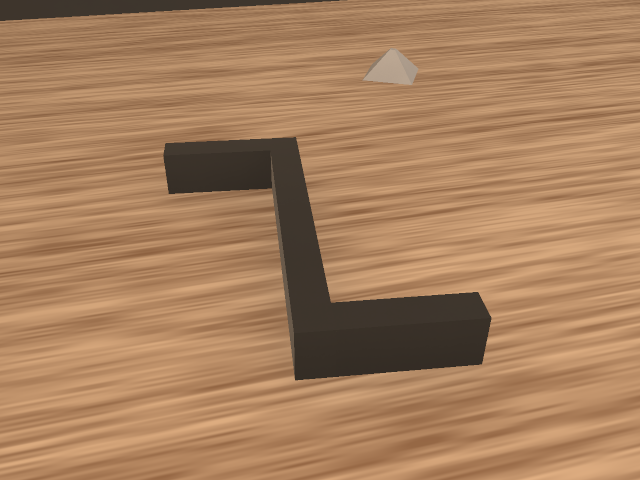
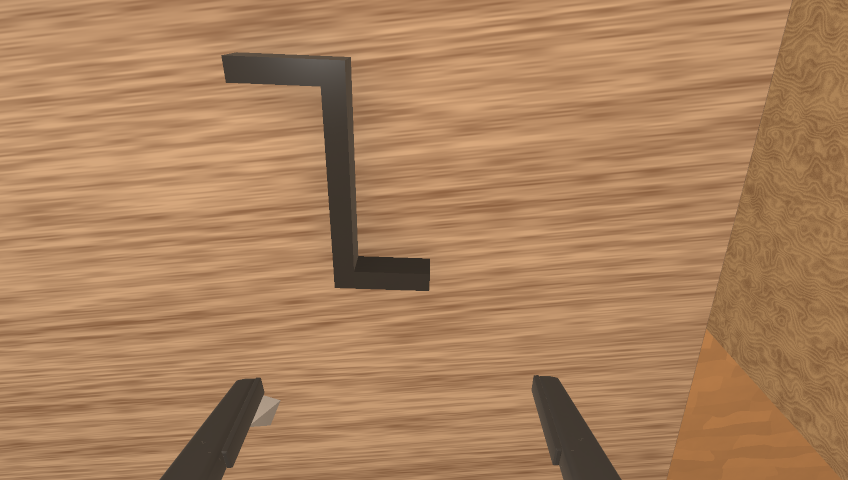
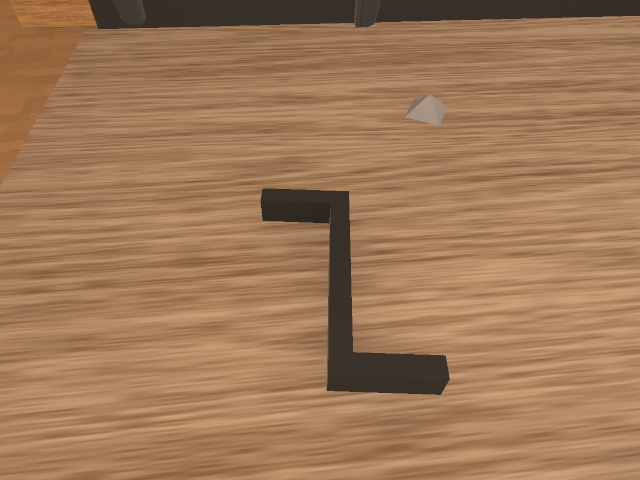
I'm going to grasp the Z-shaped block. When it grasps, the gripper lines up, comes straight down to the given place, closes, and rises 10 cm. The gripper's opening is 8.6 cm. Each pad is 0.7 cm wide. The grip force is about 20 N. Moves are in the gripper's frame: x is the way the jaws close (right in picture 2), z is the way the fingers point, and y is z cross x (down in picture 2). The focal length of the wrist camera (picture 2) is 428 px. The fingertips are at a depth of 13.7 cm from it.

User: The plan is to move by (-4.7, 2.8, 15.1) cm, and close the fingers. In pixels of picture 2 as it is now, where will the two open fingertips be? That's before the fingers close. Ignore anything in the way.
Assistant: (276, 241) and (405, 240)

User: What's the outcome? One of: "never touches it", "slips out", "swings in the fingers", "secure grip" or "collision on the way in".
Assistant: never touches it

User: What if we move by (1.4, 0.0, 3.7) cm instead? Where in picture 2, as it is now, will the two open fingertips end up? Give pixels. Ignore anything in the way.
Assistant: (330, 312) and (547, 310)

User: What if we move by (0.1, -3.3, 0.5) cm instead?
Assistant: (251, 289) and (544, 286)

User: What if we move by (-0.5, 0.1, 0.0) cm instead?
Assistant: (247, 386) and (515, 384)

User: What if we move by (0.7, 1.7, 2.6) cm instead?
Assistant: (311, 365) and (530, 363)

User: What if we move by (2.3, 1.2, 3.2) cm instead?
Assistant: (352, 344) and (567, 342)

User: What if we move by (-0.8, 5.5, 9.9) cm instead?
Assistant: (323, 323) and (470, 322)

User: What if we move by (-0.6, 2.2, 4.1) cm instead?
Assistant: (289, 348) and (490, 346)

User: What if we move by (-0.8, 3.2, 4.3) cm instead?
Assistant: (290, 363) and (484, 362)
